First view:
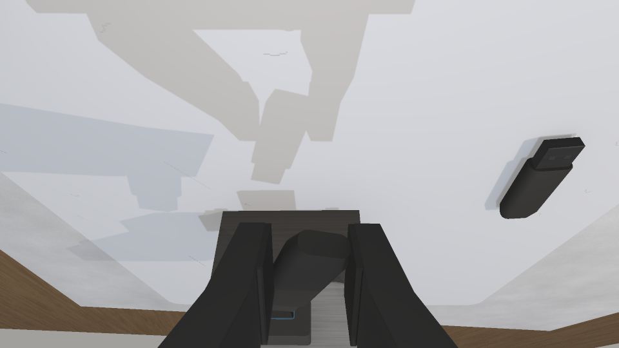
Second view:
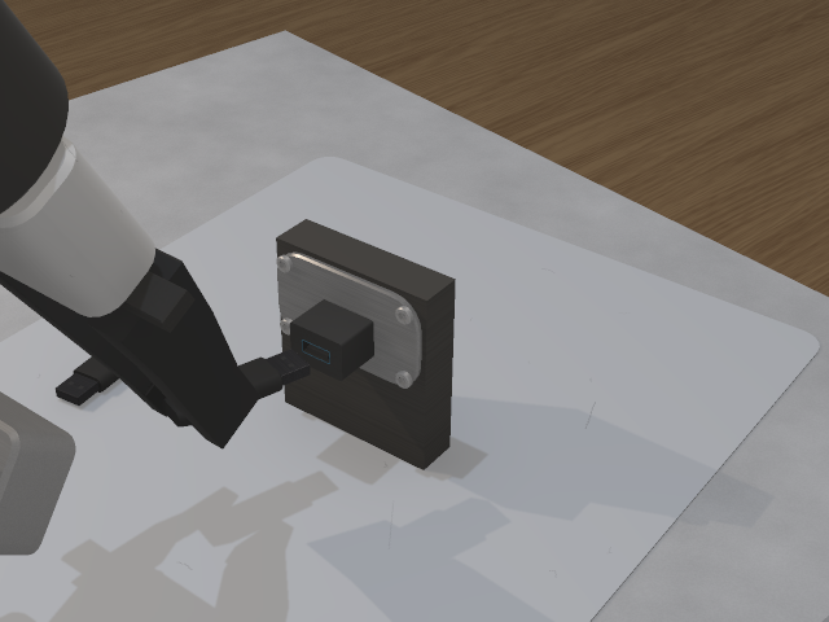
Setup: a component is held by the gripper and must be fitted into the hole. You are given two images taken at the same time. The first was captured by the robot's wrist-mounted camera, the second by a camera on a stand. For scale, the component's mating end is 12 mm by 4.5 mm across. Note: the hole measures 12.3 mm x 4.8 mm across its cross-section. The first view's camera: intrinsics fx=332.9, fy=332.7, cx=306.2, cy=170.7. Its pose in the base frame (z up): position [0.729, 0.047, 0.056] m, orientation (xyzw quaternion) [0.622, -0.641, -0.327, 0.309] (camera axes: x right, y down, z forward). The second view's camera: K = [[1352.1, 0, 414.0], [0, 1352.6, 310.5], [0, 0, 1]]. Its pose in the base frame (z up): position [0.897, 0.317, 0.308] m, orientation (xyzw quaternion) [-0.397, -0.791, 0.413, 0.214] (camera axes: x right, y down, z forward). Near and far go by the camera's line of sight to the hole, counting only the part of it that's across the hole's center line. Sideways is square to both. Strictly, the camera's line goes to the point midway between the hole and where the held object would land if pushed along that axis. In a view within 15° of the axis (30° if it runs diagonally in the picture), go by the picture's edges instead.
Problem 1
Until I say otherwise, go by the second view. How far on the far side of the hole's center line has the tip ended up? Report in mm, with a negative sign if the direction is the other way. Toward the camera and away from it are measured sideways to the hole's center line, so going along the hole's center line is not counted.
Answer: 1.1

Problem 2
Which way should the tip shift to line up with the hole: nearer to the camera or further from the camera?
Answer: nearer

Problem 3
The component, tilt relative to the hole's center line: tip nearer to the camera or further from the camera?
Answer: nearer

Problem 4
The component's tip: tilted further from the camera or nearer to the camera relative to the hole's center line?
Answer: nearer

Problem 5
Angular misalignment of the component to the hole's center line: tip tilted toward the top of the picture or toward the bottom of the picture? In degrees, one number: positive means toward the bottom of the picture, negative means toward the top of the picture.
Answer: 13

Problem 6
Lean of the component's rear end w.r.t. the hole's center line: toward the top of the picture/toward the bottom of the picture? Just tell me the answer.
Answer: up
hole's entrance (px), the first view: x=276, y=310
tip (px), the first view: x=277, y=303
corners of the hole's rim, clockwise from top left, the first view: x=259, y=303, x=294, y=303, x=293, y=318, x=258, y=317
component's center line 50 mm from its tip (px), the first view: x=323, y=245
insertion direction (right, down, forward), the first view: [0.03, 0.59, 0.80]
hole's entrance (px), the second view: x=315, y=351
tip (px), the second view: x=301, y=361
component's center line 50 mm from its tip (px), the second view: x=173, y=412
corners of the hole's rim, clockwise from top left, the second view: x=302, y=340, x=329, y=352, x=329, y=363, x=302, y=351
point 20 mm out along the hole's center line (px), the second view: x=278, y=379
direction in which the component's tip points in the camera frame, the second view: [0.81, -0.32, 0.49]
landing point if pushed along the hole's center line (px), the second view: x=314, y=352
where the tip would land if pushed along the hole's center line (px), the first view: x=279, y=308
